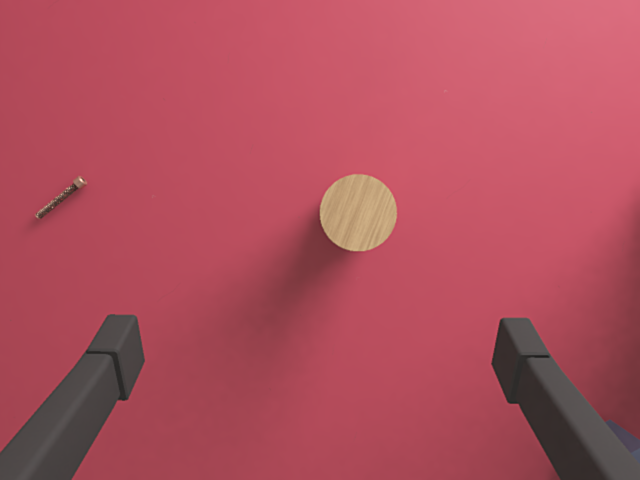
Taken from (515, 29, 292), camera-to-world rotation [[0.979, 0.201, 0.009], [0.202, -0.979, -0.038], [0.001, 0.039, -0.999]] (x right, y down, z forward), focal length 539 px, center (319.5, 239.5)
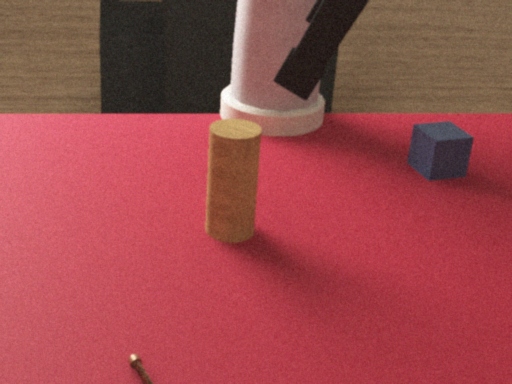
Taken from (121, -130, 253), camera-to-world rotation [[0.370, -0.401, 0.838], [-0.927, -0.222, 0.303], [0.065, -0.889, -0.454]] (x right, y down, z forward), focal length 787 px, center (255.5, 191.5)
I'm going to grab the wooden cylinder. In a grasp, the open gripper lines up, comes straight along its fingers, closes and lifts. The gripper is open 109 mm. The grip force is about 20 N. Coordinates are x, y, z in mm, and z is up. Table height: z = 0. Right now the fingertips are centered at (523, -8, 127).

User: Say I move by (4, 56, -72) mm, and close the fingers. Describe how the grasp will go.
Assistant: It's held firmly, and lifts cleanly.

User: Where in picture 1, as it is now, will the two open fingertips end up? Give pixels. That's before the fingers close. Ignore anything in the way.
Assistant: (228, 180) and (477, 182)

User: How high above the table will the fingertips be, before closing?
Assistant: 55 mm

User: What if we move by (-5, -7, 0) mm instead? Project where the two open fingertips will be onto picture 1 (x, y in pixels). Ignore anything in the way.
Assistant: (123, 358) and (475, 361)

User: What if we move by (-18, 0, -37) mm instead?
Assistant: (127, 307) and (417, 310)

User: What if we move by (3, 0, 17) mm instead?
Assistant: (133, 355) and (527, 358)

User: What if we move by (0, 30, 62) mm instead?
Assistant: (64, 257) and (634, 261)

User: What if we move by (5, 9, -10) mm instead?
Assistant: (171, 307) and (504, 309)

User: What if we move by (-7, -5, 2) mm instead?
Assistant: (112, 352) and (468, 355)

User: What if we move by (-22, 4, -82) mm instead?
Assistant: (155, 281) and (392, 283)

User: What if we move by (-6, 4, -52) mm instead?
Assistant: (170, 297) and (440, 299)
